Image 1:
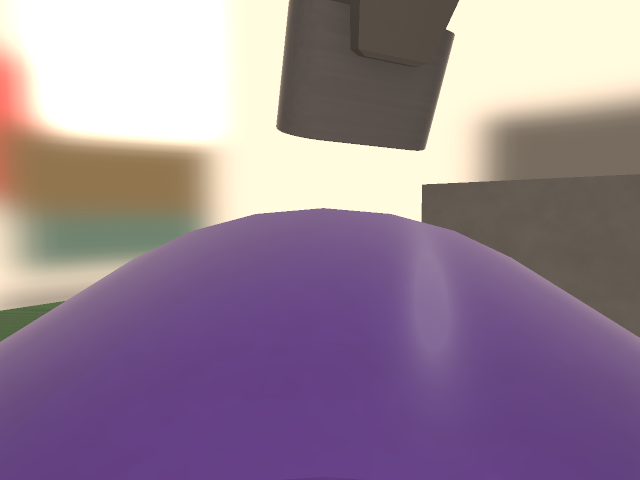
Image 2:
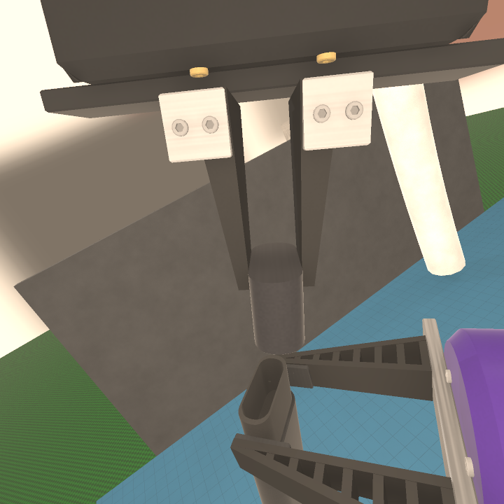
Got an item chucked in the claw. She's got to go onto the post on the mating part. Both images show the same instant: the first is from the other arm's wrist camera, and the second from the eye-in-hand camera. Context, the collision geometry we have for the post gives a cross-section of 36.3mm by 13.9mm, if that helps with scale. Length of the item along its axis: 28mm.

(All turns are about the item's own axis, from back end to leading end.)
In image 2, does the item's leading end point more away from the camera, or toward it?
away
